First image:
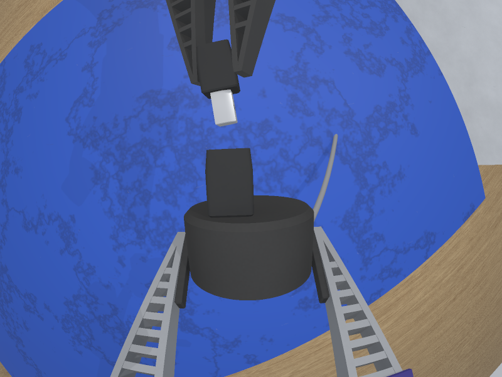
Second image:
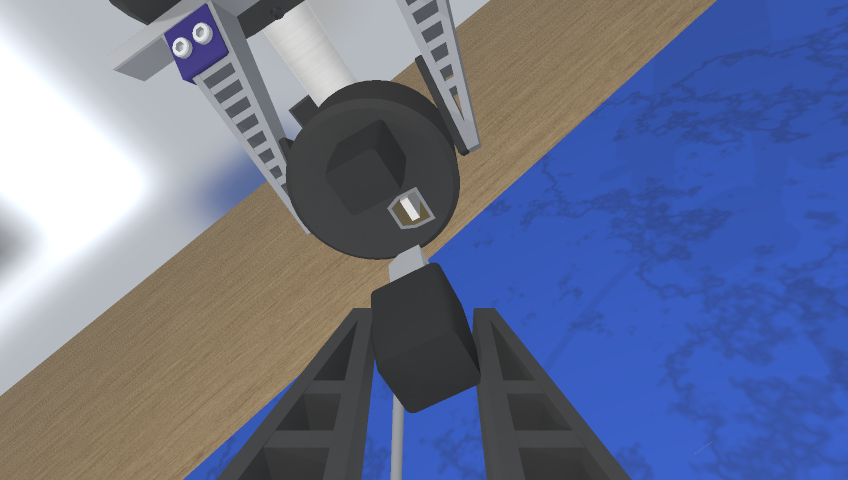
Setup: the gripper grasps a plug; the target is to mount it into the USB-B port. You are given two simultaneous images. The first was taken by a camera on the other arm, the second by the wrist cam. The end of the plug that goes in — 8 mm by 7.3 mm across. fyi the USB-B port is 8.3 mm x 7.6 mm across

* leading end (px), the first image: (227, 123)
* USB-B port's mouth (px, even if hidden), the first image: (234, 200)
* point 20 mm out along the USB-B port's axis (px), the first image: (232, 147)
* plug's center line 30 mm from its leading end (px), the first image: (214, 50)
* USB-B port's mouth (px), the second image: (409, 210)
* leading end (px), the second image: (411, 267)
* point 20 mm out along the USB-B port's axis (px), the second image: (407, 251)
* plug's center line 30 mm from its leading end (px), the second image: (429, 369)
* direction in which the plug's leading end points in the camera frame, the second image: [-0.11, -0.43, 0.90]
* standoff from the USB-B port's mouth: 28.7 mm
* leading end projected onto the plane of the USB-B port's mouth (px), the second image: (413, 205)
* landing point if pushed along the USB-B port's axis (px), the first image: (230, 201)

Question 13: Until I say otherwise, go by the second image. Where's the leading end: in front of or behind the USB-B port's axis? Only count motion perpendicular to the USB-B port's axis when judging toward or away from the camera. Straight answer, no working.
in front

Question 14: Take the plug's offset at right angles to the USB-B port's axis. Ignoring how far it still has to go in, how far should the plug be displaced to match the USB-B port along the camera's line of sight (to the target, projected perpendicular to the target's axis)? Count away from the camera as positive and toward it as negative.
+1.6 mm

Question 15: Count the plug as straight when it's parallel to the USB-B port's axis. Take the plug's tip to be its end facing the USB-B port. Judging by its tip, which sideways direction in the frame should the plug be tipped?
Right

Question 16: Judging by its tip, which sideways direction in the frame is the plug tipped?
Left

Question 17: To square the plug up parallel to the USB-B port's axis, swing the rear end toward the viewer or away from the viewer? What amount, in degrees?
away, 5°

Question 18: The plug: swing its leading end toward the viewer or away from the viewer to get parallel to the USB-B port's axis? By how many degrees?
toward, 5°

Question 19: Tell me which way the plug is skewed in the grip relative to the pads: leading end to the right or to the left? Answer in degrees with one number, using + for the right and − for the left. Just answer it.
-7

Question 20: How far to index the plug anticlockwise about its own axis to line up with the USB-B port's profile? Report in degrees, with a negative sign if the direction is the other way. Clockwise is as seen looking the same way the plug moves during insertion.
+3

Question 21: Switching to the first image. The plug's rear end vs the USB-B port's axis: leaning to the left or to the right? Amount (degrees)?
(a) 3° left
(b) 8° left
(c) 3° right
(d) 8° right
b

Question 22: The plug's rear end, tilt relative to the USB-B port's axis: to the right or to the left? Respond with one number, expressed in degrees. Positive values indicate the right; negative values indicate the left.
-8
